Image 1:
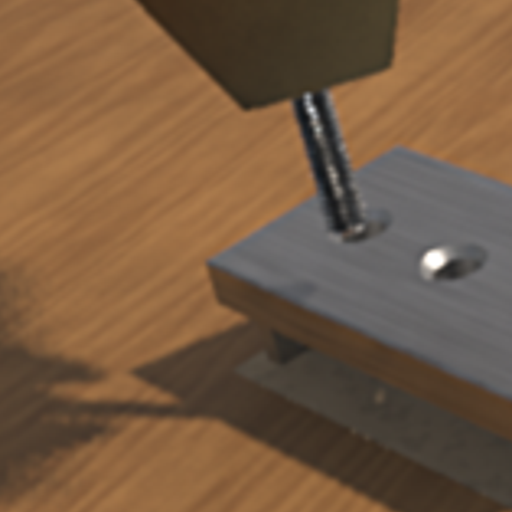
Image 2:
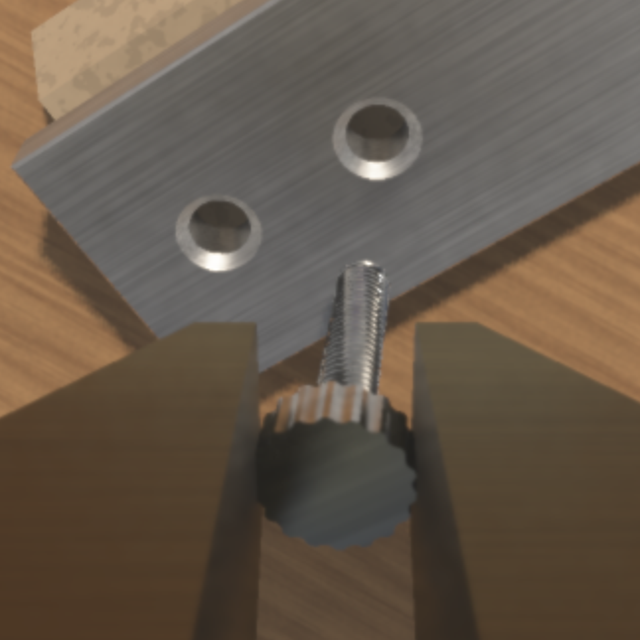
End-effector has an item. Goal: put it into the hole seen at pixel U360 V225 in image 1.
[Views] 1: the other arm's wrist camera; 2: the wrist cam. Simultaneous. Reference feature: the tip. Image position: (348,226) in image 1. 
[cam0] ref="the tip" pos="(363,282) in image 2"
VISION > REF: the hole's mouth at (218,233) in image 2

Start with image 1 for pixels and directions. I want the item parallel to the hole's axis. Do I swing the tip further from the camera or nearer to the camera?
Further
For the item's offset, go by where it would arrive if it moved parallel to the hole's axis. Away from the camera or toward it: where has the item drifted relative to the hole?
Toward it
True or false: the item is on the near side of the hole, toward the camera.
True
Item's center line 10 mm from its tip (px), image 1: (325,150)
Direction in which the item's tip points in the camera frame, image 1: [0.27, 0.90, 0.36]
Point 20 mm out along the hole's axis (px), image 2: (197,351)
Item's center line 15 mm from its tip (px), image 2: (348,381)
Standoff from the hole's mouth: 7.5 mm
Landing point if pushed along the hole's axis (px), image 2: (361,242)
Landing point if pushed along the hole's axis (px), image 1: (363,280)
